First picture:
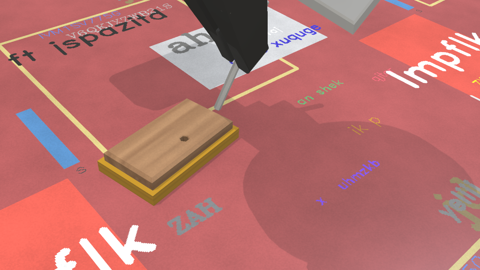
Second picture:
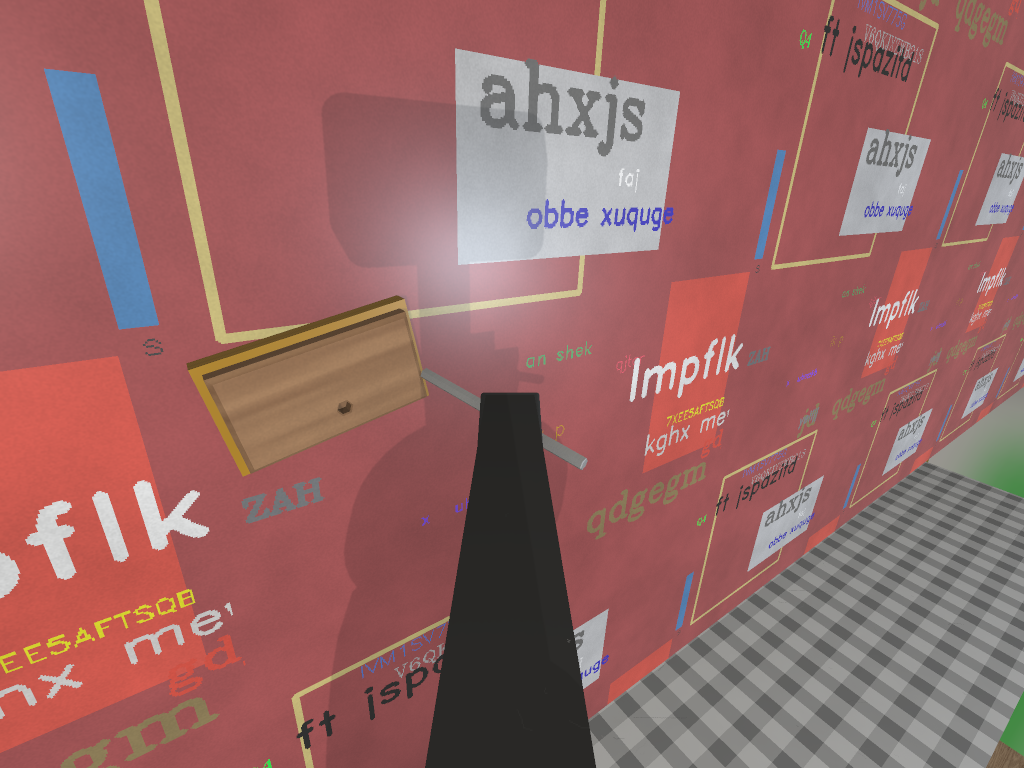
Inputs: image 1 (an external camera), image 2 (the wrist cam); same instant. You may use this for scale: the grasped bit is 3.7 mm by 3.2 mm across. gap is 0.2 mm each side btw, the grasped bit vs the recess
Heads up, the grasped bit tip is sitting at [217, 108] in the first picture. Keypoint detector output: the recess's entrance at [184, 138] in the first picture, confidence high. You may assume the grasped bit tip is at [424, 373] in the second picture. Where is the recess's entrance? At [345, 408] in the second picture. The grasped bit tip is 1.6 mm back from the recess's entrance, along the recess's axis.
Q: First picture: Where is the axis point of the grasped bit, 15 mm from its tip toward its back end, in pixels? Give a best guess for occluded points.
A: [227, 84]

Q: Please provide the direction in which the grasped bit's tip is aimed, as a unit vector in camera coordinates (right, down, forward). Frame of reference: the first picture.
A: [-0.38, 0.76, 0.53]

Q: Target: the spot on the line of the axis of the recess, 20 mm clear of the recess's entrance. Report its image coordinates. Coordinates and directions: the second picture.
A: [367, 435]

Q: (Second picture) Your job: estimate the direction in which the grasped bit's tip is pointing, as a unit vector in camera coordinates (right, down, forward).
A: [-0.78, -0.40, 0.48]

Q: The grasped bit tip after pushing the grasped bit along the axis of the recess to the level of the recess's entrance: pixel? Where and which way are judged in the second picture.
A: [422, 371]

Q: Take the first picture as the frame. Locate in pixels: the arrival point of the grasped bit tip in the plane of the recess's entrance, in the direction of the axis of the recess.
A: [216, 111]

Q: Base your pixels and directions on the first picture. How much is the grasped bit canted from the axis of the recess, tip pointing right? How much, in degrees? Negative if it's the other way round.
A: -20

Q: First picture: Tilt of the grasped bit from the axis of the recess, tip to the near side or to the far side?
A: Near side

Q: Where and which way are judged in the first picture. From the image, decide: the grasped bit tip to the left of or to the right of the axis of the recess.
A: Right

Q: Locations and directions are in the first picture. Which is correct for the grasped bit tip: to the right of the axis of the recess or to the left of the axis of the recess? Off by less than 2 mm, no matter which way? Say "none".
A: Right

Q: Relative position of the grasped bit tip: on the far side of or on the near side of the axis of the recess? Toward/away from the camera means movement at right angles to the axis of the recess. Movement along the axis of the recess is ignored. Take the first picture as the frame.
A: Far side

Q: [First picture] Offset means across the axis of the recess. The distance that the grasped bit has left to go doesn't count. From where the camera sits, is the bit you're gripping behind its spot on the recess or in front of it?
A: Behind

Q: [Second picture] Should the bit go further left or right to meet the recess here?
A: left
